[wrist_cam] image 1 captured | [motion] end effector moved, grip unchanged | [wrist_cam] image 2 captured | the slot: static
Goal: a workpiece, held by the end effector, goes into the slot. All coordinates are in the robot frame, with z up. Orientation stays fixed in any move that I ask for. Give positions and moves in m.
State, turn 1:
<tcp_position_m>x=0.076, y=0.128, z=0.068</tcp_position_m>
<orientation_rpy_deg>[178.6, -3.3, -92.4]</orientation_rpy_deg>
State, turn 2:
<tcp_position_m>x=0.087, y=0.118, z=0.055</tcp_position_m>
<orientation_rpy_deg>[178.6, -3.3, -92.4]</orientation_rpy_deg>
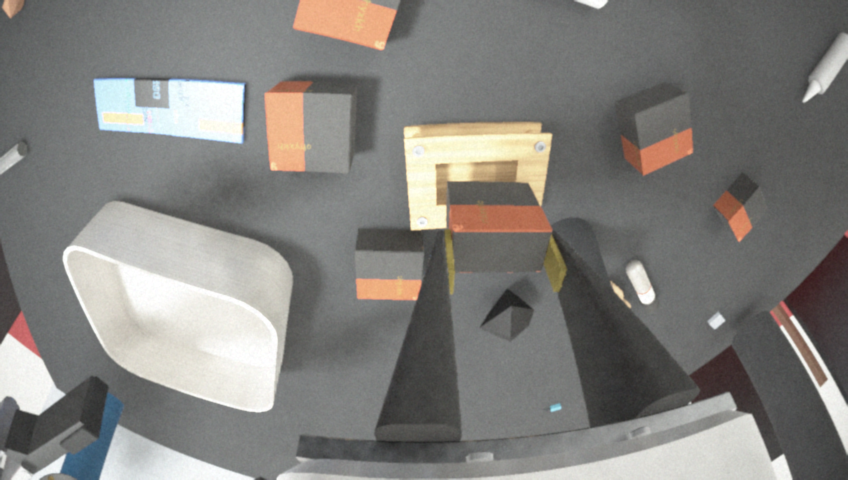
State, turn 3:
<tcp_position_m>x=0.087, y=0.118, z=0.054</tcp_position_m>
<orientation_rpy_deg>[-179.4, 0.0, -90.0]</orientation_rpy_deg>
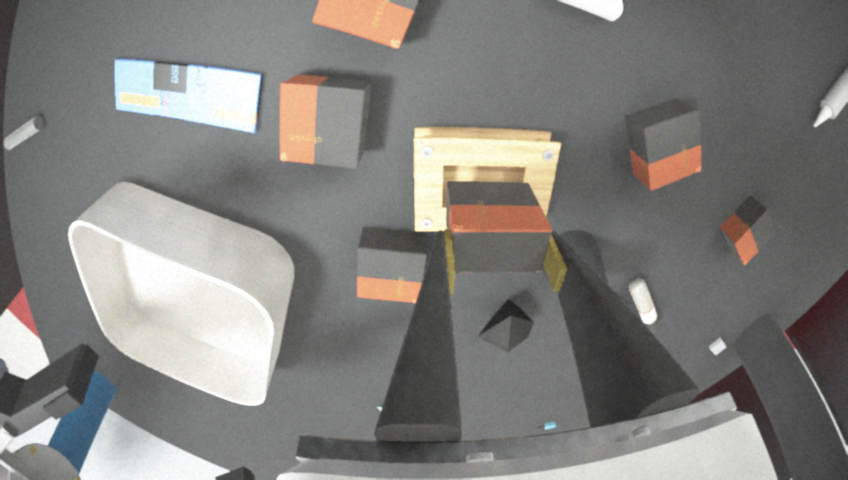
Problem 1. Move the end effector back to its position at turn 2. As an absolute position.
x=0.087, y=0.118, z=0.055
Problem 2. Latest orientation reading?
[-179.4, 0.0, -90.0]
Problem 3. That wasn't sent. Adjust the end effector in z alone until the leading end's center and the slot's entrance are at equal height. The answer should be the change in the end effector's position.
x=0.000, y=0.000, z=-0.010
